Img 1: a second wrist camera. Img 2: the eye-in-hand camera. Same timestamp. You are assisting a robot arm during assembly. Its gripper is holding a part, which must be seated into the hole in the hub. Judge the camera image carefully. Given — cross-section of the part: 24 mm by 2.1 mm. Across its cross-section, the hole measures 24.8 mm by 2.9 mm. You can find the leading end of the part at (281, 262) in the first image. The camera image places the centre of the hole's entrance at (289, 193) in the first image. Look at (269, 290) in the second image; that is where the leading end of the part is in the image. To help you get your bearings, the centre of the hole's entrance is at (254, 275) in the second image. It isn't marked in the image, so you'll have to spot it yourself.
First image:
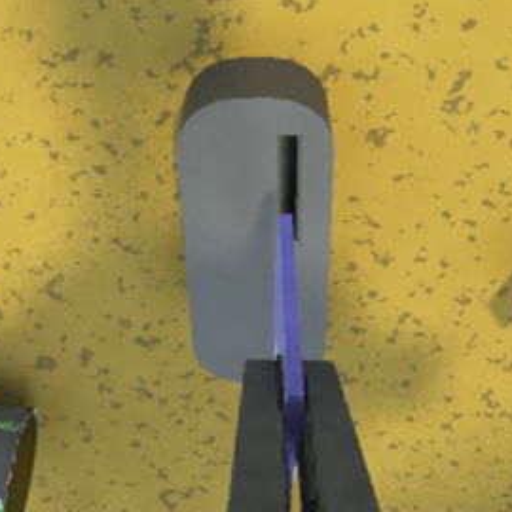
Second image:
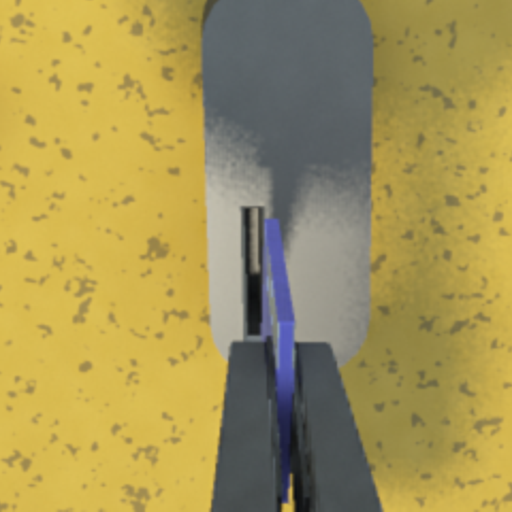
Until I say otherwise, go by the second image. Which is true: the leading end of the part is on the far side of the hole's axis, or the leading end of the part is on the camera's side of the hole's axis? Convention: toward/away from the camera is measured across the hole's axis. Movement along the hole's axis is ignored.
Camera's side

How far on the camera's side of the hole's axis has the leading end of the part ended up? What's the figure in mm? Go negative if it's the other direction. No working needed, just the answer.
5

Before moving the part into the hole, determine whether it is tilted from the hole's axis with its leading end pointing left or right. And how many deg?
Right, 1 degree

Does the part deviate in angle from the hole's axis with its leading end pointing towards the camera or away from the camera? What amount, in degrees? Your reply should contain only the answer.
Away, 5 degrees

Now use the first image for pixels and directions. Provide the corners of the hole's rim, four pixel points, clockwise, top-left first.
(281, 138), (298, 138), (296, 243), (281, 243)

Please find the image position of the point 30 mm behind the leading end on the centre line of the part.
(290, 431)

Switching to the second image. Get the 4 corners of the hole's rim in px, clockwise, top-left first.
(244, 210), (261, 209), (263, 337), (247, 338)

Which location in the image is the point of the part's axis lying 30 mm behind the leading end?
(282, 405)

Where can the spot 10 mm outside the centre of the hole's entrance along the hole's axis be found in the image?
(257, 307)

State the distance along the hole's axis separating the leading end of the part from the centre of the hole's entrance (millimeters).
13 mm

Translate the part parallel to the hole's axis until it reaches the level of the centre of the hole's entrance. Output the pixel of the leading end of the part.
(263, 250)

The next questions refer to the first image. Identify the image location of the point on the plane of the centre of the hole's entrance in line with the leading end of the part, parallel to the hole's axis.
(280, 212)
